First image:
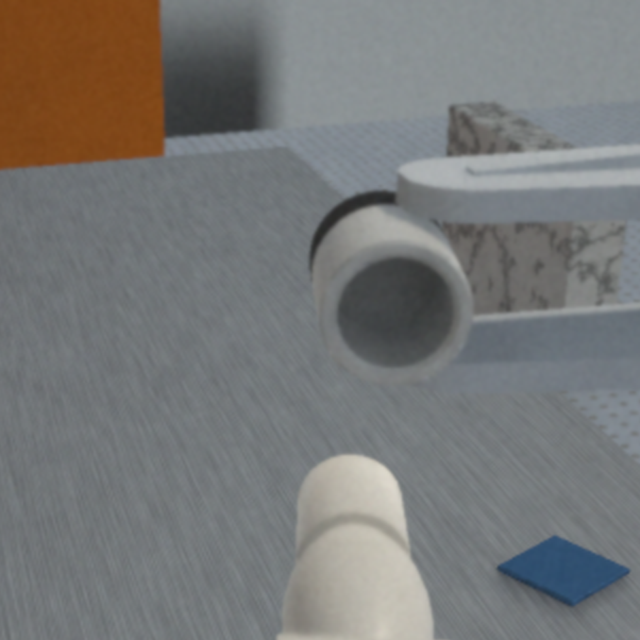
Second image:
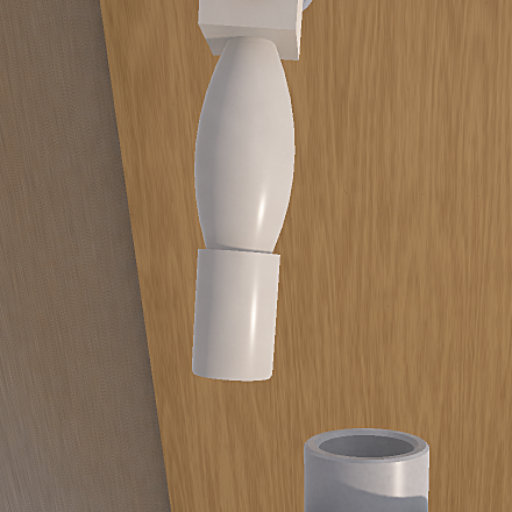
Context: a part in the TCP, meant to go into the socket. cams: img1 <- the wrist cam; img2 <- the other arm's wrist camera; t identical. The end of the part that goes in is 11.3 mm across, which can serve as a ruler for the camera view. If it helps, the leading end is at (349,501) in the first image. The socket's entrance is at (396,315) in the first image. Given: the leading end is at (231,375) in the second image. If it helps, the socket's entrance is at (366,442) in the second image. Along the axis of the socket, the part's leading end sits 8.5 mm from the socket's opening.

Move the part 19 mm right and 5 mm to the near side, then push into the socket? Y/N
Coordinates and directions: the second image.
No. Tilt the part's back end 5 deg left and 3 deg to the near side, pivoting on its leading end. Then make that move, and guide it straight in.
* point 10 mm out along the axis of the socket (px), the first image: (406,346)
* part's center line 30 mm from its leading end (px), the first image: (356,624)
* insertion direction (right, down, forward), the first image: [0.04, -0.41, 0.91]
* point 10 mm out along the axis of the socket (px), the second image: (366,370)
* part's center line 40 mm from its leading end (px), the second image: (249,79)
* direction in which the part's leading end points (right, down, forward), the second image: [-0.07, 0.99, 0.14]
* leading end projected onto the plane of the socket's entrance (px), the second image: (233,433)
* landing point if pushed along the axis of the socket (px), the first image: (344,468)
